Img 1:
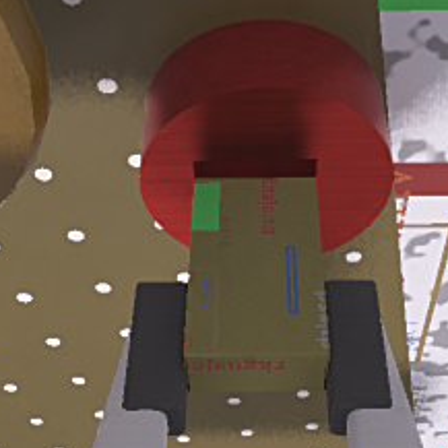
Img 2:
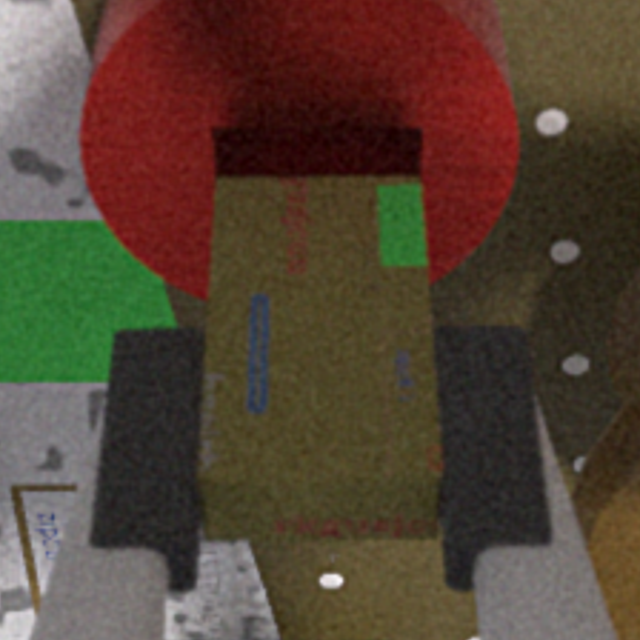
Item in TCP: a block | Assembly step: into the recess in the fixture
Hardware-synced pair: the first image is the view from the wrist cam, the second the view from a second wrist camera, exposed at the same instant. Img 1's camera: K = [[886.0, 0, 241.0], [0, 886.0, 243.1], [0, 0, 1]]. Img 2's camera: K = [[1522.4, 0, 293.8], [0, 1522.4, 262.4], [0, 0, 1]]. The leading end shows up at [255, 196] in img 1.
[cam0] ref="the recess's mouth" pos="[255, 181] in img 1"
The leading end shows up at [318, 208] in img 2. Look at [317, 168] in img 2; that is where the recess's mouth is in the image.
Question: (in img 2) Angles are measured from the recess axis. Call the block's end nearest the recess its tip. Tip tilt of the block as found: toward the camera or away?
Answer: As found, the tip is tilted 5° toward the camera.

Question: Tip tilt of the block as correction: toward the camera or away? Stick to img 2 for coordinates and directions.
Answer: As correction, the tip should be tilted 5° away from the camera.

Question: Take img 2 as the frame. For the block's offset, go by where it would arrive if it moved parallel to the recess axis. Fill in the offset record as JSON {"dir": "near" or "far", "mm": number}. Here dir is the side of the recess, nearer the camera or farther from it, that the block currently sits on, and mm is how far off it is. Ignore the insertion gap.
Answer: {"dir": "far", "mm": 1}

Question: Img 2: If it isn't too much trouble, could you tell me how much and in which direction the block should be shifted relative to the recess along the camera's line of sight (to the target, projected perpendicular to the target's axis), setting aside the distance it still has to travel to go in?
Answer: 1 mm toward the camera
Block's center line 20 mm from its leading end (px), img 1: [256, 288]
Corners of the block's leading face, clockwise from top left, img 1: [194, 177], [315, 176], [313, 215], [197, 216]
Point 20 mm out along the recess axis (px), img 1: [257, 276]
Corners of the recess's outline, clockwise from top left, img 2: [211, 127], [423, 126], [419, 207], [216, 207]
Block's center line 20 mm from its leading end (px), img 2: [319, 366]
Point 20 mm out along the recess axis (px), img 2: [315, 304]
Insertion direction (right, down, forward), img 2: [0.02, -0.65, 0.76]
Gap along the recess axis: 5 mm
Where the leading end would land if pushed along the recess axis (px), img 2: [318, 178]
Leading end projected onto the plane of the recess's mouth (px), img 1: [254, 175]
